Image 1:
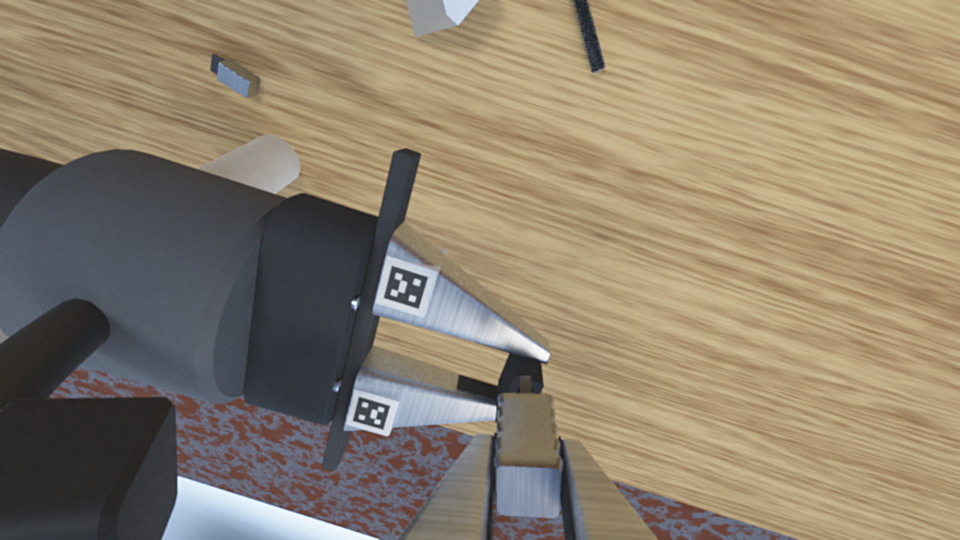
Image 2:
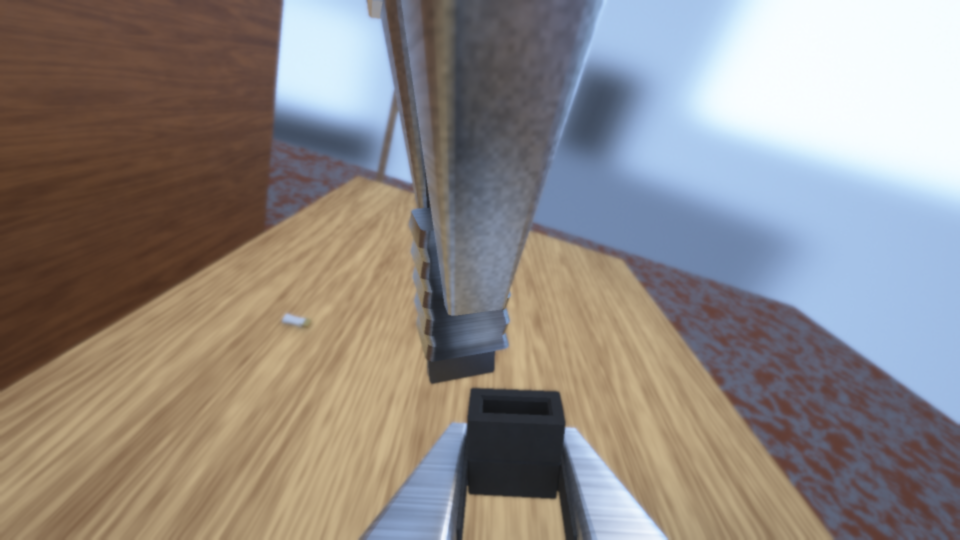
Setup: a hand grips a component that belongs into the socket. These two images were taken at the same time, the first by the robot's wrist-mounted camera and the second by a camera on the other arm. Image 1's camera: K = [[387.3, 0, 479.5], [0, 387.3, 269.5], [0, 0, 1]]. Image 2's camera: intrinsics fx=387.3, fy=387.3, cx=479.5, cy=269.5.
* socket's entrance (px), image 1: x=518, y=404
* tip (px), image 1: x=524, y=394
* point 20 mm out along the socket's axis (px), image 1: x=519, y=450
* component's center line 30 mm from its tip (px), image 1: x=527, y=477
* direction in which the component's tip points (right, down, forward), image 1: [0.09, -0.34, 0.93]
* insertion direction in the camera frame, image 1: [0.09, -0.34, 0.93]
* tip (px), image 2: x=461, y=373
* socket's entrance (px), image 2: x=515, y=405
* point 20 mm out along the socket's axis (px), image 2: x=519, y=328
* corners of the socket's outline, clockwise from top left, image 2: x=483, y=397, x=547, y=399, x=549, y=413, x=482, y=410
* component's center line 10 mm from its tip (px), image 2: x=460, y=333
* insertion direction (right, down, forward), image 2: [0.00, 0.92, 0.40]
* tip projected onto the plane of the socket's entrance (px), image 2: x=461, y=410
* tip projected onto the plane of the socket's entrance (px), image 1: x=524, y=374
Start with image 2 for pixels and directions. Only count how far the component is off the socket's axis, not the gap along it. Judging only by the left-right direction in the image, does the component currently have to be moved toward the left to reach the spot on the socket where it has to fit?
No
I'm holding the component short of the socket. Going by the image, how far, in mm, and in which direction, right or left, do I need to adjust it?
12 mm, right
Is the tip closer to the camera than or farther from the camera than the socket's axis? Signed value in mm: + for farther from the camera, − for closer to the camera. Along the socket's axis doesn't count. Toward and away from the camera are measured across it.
-2
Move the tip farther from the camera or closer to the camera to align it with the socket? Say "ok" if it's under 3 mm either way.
ok
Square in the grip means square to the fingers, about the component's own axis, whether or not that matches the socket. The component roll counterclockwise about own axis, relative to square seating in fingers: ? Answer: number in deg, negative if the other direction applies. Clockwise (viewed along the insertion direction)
1
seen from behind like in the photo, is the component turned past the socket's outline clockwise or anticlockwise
anticlockwise
